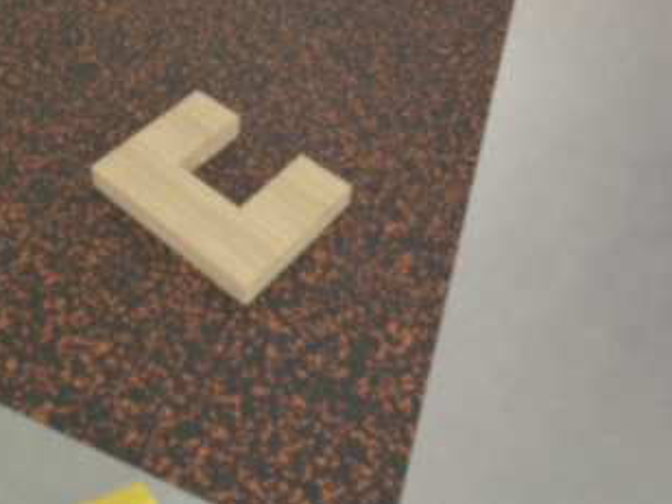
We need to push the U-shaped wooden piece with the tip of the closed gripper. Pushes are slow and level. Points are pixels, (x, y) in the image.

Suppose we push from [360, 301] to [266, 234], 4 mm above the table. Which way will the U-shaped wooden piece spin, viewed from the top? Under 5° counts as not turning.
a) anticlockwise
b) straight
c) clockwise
b
